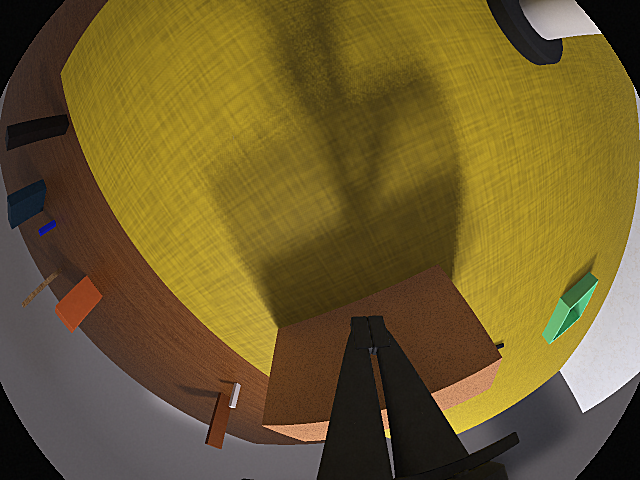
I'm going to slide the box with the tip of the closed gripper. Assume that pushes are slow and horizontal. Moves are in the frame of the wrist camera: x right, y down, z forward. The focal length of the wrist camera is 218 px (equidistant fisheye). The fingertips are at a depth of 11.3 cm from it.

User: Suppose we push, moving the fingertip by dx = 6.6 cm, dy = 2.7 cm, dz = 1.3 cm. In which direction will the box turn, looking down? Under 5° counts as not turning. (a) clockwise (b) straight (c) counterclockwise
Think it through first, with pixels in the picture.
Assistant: The push goes from [366, 320] to [447, 339].
In the picture, it goes mostly right.
The center of mass is at [374, 364]. Projected to the push's height, it's at [375, 370].
The push's line passes above the center of mass.
Pushing right, above the center of mass, turns it clockwise.
Answer: a

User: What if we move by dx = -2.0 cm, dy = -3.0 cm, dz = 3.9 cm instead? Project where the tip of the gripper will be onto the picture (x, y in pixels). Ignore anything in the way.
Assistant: [327, 260]

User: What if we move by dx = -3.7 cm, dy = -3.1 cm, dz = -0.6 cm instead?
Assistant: [297, 267]

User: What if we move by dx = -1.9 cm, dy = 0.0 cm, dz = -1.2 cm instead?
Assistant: [333, 330]

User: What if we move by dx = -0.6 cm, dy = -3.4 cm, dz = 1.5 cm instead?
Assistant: [353, 256]

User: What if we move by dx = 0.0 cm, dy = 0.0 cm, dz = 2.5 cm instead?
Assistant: [358, 307]

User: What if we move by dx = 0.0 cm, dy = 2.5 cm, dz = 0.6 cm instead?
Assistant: [361, 354]

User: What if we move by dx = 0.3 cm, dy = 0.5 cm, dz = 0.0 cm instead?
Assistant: [370, 327]
